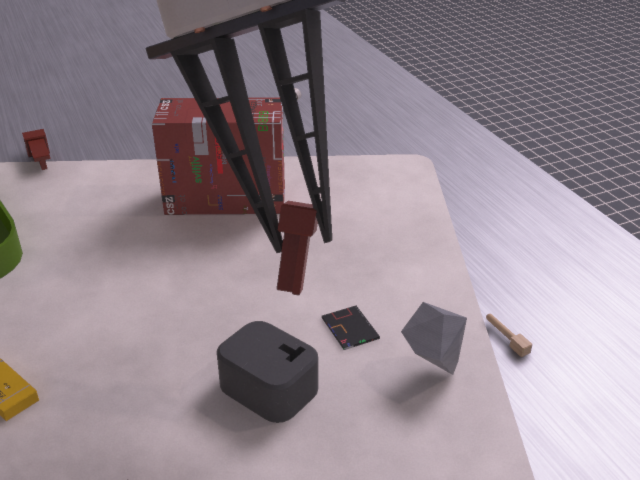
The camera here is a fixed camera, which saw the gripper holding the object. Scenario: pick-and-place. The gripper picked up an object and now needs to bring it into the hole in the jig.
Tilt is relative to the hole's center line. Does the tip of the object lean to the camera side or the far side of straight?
It leans to the camera side, by 26°.
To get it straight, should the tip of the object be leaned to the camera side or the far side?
Lean it 26° to the far side.
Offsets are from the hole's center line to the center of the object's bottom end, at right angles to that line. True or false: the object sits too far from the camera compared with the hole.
False
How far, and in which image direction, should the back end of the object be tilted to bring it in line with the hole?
9° to the left
